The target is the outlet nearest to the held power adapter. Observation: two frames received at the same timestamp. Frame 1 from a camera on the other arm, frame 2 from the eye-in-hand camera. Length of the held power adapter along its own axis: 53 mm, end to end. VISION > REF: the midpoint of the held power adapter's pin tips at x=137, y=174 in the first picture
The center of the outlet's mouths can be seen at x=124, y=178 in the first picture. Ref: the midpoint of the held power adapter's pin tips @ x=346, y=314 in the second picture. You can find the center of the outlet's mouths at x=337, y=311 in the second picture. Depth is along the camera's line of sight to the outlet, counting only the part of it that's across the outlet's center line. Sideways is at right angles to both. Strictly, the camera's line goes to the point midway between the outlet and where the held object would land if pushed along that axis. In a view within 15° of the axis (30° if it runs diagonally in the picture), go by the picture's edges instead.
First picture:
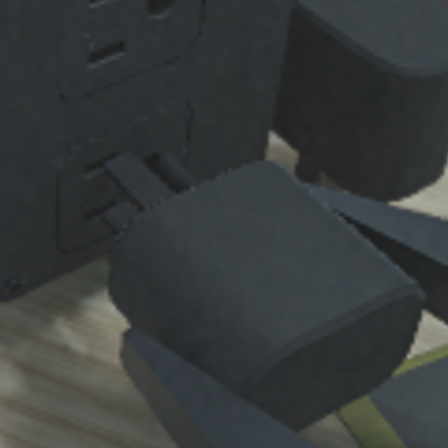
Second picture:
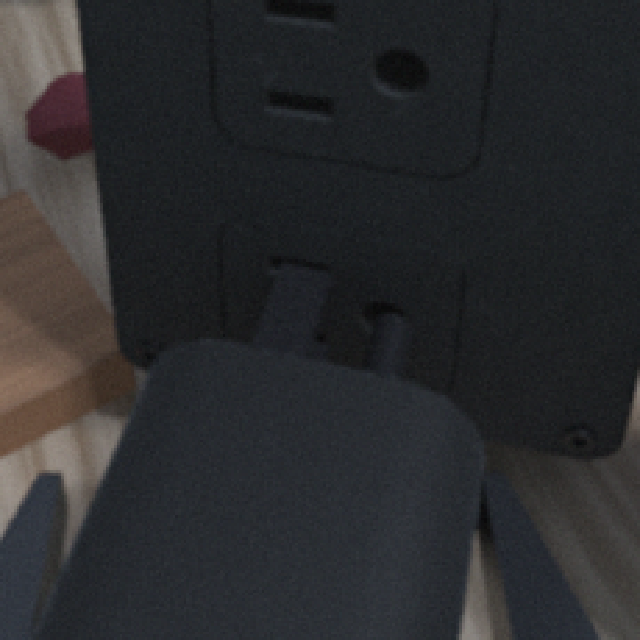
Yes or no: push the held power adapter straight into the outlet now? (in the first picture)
No. Shift the held power adapter 2.3 mm left and 0.9 mm away from the camera. Then guide it straight in.
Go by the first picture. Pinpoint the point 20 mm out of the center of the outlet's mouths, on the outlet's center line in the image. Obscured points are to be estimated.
x=189, y=245
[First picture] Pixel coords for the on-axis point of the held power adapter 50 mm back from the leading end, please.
x=319, y=359
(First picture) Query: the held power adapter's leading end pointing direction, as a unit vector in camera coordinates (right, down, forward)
[-0.47, -0.55, 0.70]
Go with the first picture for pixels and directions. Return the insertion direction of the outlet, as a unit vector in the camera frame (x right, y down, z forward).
[-0.49, -0.55, 0.67]
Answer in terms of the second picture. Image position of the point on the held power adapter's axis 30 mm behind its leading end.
x=285, y=531
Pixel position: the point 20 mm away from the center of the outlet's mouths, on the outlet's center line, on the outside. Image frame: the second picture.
x=303, y=446
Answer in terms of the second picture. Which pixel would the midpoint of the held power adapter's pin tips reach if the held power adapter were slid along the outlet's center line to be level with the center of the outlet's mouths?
x=349, y=302
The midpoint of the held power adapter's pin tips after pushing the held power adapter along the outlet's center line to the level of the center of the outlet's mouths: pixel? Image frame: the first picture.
x=131, y=168
